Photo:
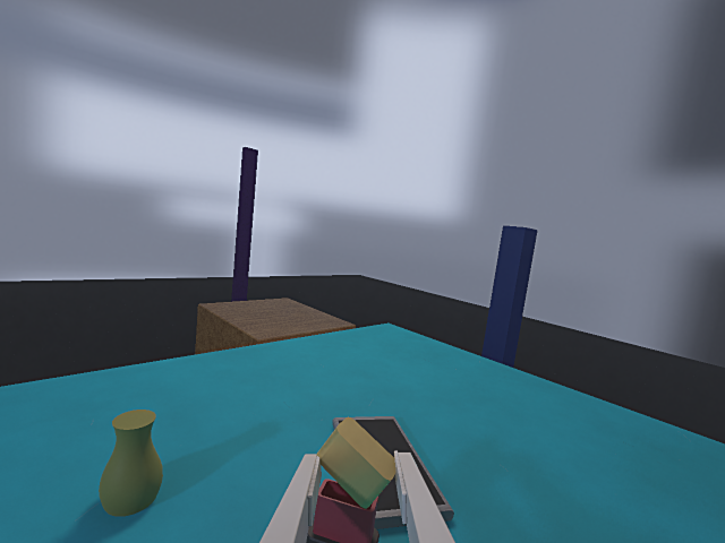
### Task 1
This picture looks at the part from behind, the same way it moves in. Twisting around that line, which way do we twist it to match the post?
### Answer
Counterclockwise.
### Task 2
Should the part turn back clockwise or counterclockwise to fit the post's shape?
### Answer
counterclockwise
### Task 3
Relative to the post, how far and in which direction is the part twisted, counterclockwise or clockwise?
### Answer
It's twisted 8° clockwise.
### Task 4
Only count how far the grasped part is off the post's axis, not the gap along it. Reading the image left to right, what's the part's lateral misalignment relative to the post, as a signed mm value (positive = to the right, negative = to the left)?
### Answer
-1.9 mm
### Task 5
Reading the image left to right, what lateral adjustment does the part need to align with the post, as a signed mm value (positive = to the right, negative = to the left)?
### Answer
+1.9 mm
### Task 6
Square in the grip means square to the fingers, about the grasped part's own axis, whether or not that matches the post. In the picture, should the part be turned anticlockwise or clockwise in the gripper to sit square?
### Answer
anticlockwise
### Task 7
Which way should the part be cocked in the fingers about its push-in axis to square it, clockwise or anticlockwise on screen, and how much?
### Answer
anticlockwise, 27°
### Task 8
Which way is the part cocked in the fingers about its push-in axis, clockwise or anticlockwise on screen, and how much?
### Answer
clockwise, 27°
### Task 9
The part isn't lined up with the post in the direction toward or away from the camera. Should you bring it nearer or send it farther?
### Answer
Farther
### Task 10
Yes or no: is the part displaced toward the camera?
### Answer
Yes
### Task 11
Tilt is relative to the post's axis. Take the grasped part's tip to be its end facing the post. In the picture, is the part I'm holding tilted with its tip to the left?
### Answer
Yes
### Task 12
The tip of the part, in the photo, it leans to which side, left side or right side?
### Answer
left
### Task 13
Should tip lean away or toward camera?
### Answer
toward
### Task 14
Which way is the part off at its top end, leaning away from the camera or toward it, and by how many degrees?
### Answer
Toward the camera, 7°
